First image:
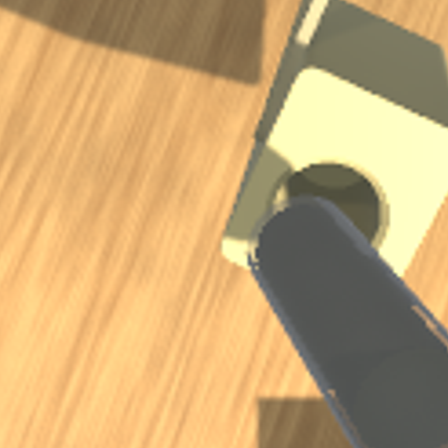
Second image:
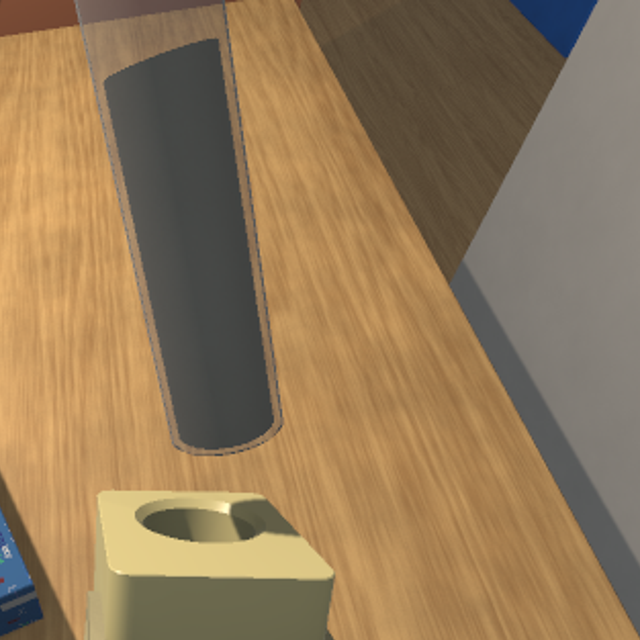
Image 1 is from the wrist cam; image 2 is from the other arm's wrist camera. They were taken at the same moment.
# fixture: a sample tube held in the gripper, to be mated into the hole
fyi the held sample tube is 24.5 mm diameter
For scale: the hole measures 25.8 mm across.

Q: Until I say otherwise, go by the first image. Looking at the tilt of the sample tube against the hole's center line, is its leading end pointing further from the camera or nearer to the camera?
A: further

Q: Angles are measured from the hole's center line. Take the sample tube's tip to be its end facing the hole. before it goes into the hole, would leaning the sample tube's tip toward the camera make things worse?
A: no

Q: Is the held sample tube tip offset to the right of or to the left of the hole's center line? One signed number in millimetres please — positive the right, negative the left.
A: -5.4

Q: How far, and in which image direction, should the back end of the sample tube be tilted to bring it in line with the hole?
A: 18° to the left

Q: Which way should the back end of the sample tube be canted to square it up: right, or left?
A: It should be canted left.
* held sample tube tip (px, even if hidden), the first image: (299, 246)
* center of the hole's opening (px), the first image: (326, 217)
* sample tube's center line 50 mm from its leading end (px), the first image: (368, 342)
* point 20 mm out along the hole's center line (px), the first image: (323, 248)
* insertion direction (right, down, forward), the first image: [0.10, -0.44, 0.89]
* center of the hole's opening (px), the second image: (198, 518)
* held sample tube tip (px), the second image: (226, 434)
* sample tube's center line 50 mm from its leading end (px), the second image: (184, 202)
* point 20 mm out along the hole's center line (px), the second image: (206, 434)
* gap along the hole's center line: 19.7 mm
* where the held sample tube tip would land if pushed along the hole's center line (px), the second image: (218, 515)
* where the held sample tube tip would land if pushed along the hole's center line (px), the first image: (304, 215)

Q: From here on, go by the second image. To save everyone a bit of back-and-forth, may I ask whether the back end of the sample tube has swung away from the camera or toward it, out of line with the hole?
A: Toward

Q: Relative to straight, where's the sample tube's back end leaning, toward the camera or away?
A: It's leaning toward the camera.
